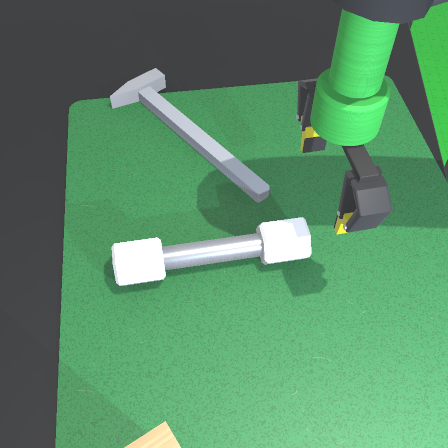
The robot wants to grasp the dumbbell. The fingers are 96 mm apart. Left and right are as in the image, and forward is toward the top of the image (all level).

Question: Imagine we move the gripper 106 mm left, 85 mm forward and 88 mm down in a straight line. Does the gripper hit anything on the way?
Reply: Yes
